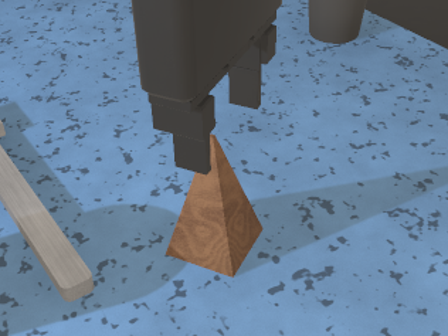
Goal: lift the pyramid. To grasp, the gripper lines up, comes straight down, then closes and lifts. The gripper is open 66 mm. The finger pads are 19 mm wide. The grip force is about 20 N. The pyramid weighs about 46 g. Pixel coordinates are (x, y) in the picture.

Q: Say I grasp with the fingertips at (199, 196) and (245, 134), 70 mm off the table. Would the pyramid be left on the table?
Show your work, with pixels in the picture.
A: Way in: clear.
The fingers overlap it by 18 mm from their tips.
Width at the pads: 11 mm
Once gripped, the pads press on it about 15° from head-on.
Weight: about 46 g
Center of mass: (214, 216), 3 mm horizontally from the middle of where it's gripped
The pads can hold that.
Answer: No
